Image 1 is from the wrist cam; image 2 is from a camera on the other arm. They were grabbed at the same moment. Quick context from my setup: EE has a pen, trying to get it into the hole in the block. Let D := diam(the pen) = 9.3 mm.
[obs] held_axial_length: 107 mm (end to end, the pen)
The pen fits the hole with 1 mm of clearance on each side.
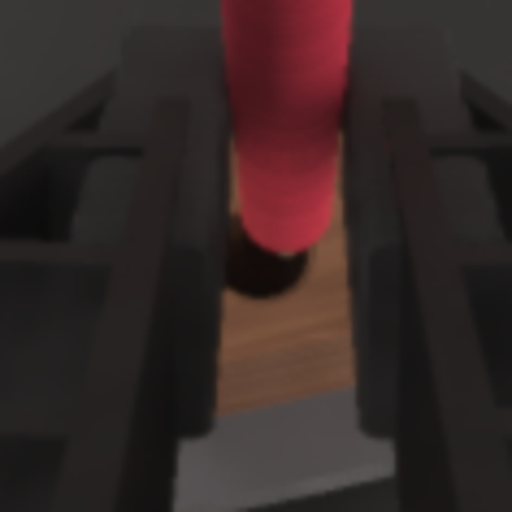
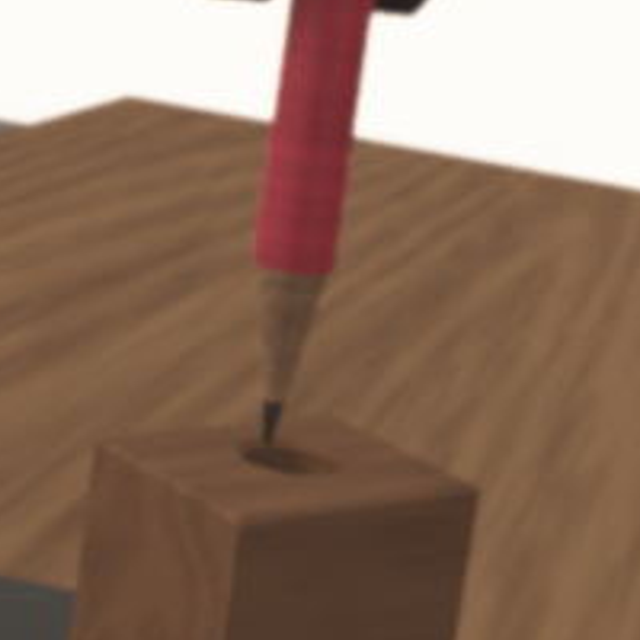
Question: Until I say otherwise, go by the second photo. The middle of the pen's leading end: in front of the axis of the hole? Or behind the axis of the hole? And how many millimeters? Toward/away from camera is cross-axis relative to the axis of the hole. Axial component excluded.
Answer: 1 mm in front
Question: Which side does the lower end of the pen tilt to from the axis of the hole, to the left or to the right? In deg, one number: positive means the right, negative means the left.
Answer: 0
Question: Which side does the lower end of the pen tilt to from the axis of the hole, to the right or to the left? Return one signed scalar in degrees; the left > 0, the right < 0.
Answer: 0
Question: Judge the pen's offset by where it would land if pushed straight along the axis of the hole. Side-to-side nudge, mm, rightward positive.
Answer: 3 mm
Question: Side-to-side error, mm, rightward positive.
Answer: -3 mm
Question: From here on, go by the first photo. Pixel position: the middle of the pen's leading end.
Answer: (286, 253)
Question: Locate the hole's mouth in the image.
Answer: (259, 250)
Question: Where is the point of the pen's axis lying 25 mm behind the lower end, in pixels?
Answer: (286, 199)
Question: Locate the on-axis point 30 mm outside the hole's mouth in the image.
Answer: (254, 183)
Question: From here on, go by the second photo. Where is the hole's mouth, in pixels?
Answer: (292, 455)
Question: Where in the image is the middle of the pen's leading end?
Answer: (266, 443)
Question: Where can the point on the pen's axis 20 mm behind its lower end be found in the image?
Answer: (292, 270)
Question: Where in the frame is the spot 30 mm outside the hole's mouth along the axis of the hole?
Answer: (331, 195)
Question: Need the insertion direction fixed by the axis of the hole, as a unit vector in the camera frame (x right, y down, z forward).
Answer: [-0.15, 0.98, 0.12]
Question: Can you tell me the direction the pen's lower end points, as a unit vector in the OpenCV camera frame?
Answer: [-0.15, 0.98, 0.12]
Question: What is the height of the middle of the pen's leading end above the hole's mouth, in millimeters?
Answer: 1
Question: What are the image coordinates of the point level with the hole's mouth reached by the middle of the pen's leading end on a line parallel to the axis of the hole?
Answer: (265, 454)
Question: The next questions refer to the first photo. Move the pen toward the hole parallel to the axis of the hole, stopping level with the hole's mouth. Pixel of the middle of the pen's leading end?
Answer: (286, 256)
